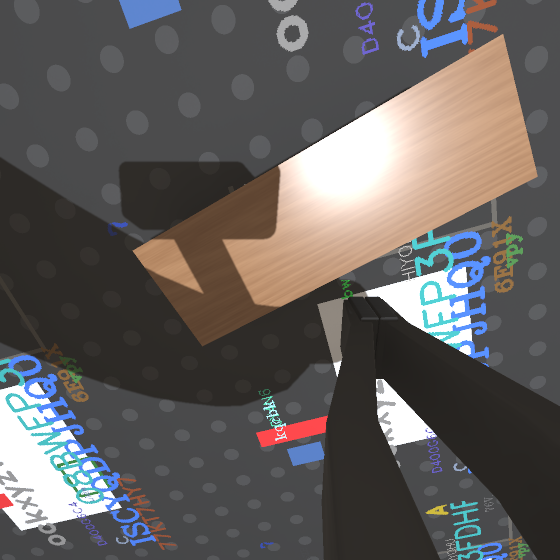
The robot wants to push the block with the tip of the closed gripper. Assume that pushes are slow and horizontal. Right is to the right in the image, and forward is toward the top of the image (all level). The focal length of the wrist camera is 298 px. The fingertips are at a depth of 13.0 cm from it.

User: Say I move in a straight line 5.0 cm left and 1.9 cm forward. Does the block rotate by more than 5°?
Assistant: Yes.

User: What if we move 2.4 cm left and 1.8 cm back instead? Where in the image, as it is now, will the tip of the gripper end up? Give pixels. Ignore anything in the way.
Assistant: (305, 359)

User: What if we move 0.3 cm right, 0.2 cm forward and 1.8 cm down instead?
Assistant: (357, 303)

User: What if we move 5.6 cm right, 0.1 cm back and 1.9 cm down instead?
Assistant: (462, 306)

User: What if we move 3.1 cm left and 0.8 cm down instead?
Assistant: (290, 316)

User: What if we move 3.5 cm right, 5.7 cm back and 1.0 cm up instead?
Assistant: (431, 443)

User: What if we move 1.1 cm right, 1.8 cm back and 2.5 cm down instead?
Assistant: (365, 331)

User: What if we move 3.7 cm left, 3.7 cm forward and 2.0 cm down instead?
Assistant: (276, 230)

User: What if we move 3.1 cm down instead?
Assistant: (345, 297)
